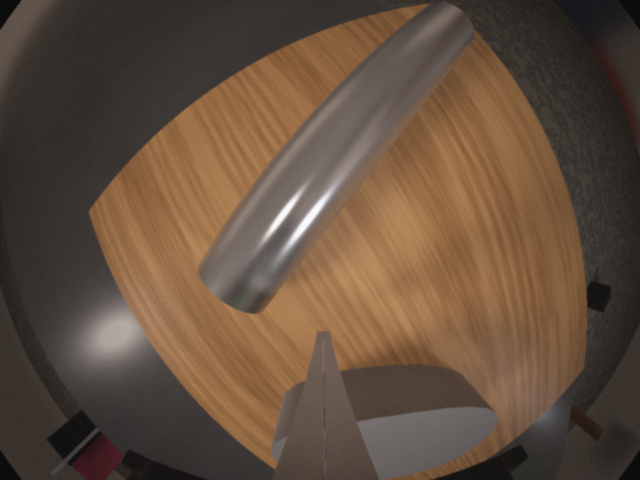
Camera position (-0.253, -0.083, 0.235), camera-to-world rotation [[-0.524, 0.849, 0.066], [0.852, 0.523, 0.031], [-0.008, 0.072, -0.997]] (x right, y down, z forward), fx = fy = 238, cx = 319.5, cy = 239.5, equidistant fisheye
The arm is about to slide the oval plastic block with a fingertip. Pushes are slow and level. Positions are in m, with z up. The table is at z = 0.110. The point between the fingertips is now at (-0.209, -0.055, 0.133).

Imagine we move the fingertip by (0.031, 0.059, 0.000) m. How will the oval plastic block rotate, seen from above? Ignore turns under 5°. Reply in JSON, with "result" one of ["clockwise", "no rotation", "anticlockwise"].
{"result": "no rotation"}

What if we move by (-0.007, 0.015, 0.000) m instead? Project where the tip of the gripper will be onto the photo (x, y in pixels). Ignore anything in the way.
(357, 338)

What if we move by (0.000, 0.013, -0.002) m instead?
(346, 345)

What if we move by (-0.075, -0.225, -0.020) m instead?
(133, 69)

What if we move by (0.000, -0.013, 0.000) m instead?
(299, 321)
